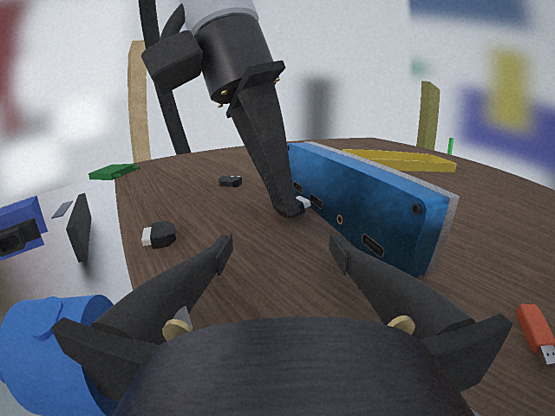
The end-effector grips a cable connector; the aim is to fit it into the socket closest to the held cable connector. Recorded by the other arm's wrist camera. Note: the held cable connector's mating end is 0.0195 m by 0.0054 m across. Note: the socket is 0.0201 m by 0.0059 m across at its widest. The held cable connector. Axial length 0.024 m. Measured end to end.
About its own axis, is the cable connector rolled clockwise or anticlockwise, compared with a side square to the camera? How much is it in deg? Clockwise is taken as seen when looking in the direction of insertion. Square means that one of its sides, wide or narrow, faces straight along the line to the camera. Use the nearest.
22° clockwise
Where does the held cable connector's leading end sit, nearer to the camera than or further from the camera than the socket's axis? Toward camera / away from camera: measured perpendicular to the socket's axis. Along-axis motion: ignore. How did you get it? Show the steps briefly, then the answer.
Leading end at (305, 200), socket at (315, 200)
Gap along the axis ≈ 11.3 mm
Pushed straight in, it lands at (317, 199)
Its miss has a component of 1.5 px nearer to the camera
Scale that way ≈ 0.54 px/mm
Offset = 1.5 / 0.54 = 2.8 mm
So: nearer
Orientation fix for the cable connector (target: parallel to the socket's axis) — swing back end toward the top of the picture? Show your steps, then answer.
Leading end at (305, 200)
20 mm back along its center line: (283, 209)
If it were straight, that would be at (282, 203)
The difference has a component of 6.5 px toward the bottom of the picture
At about 1.26 px/mm, that's 6.5 / 1.26 = 5.2 mm
Its back end leans asin(5.2 / 20) = 15° that way, so its leading end points toward the top of the picture
So: yes
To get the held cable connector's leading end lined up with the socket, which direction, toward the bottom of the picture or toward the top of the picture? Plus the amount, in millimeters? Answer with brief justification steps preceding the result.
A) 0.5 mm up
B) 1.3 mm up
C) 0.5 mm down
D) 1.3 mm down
Leading end at (305, 200), socket at (315, 200)
Gap along the axis ≈ 11.3 mm
Pushed straight in, it lands at (317, 199)
Its miss has a component of 1.5 px toward the top of the picture
Scale that way ≈ 1.19 px/mm
Offset = 1.5 / 1.19 = 1.3 mm
So: D
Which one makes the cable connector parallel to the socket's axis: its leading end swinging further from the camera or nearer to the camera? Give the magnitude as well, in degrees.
3° further
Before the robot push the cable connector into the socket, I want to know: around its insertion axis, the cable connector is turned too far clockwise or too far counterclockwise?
Too far counterclockwise
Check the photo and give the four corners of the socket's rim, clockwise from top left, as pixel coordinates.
(310, 193), (321, 201), (321, 208), (310, 200)
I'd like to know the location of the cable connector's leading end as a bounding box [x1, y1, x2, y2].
[299, 195, 311, 206]
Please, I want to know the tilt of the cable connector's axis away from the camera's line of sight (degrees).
69
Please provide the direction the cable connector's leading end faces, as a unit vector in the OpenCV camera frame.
[0.90, -0.37, 0.24]
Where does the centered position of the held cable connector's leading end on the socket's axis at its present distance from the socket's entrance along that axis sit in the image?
(303, 202)
